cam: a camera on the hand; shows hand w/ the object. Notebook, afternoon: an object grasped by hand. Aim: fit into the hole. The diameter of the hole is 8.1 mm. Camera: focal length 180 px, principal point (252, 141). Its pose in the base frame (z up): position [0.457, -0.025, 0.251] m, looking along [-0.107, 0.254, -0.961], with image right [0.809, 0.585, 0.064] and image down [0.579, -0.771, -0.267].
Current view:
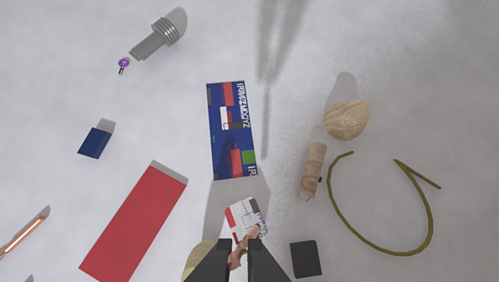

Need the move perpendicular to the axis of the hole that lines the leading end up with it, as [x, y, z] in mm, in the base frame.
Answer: [4.6, -0.4, 0.0]
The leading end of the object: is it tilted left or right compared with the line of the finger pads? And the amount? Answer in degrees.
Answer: 11° right
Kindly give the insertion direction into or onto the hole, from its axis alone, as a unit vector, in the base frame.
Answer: [0.00, 0.00, -1.00]
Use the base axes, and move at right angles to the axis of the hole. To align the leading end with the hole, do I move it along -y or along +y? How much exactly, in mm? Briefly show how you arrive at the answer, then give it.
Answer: Move right ≈ 3.5 mm, along [0.81, 0.59, 0.00]
Move toward the bottom of the picture ≈ 3.0 mm, along [0.59, -0.81, 0.00]
y: 3.5 × 0.59 + 3.0 × -0.81 = -0.4 mm
So: 0.4 mm -y
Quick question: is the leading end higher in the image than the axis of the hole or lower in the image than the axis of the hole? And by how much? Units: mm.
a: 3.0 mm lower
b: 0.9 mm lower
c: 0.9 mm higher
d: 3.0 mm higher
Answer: d
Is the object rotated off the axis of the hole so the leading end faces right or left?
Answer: Right
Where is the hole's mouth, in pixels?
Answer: (257, 227)
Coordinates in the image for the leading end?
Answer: (255, 228)
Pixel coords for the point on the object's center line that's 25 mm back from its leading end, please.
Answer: (251, 235)
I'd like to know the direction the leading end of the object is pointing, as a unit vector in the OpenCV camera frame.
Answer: [0.14, 0.27, 0.95]
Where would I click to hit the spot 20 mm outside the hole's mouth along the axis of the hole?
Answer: (258, 231)
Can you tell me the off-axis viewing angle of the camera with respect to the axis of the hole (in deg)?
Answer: 11
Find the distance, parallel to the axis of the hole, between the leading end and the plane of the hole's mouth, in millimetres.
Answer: Unclear when looking along the axis: probably 6 to 28 mm. A look from the side would settle it.
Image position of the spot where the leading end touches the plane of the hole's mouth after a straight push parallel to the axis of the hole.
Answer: (253, 224)
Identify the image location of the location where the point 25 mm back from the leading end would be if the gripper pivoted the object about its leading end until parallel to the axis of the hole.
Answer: (257, 235)
